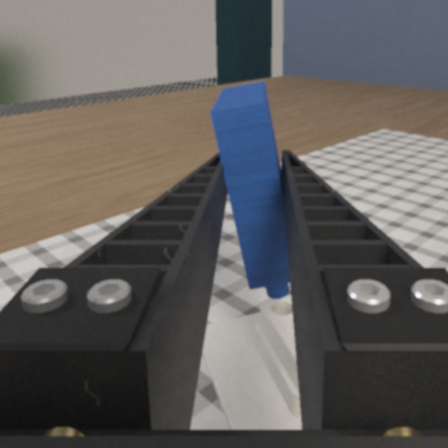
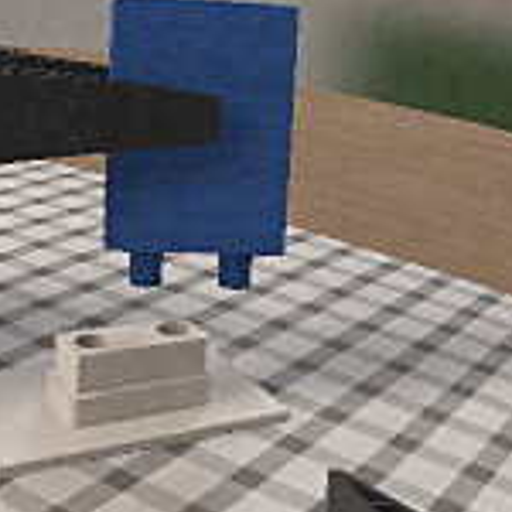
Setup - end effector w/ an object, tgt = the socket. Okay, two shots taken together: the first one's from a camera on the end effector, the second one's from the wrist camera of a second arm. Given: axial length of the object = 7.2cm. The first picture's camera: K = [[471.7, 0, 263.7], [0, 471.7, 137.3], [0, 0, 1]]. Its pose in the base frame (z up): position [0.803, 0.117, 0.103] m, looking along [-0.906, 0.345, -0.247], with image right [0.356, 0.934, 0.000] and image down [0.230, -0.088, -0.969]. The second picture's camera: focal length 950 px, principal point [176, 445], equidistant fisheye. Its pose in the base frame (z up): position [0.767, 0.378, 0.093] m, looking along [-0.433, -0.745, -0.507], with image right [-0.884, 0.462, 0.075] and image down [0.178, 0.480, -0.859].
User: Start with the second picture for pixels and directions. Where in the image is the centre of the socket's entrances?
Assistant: [133, 335]

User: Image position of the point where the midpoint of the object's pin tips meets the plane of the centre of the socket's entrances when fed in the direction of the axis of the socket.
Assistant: [186, 326]

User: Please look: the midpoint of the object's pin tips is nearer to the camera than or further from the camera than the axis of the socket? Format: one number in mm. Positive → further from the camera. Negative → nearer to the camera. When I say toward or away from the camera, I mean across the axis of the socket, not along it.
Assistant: 8

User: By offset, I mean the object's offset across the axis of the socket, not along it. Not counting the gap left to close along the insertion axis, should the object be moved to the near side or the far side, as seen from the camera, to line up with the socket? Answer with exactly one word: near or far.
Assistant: near

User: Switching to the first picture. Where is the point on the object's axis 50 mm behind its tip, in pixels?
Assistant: [253, 154]

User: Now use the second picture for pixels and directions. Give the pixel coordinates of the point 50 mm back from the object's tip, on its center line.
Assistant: [199, 90]

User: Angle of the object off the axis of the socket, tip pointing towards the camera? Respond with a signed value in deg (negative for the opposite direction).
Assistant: 10

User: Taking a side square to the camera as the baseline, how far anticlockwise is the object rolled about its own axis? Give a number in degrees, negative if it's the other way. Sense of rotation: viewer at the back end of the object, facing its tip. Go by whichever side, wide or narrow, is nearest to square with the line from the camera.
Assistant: 9

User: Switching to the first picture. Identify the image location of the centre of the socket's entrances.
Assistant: [295, 325]

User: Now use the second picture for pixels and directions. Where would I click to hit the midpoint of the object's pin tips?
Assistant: [189, 285]

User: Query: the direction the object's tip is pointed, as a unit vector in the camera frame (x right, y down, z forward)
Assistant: [-0.04, 0.94, 0.34]

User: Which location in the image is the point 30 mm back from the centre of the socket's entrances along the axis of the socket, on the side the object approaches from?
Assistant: [140, 222]

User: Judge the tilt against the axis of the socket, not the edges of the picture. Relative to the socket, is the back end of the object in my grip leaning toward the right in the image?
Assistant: No

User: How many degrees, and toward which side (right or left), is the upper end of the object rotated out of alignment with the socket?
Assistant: 2° to the left

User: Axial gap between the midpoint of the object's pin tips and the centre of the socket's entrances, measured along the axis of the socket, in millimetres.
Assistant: 12 mm

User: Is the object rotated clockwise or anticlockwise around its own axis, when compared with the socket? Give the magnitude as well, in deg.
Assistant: clockwise, 21 degrees

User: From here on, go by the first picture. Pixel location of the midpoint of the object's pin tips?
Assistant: [277, 276]

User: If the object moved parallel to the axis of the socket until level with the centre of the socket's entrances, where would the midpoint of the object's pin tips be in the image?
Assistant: [277, 302]

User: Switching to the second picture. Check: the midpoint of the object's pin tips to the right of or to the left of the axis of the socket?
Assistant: right

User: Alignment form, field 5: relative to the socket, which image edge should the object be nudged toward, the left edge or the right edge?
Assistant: Left edge
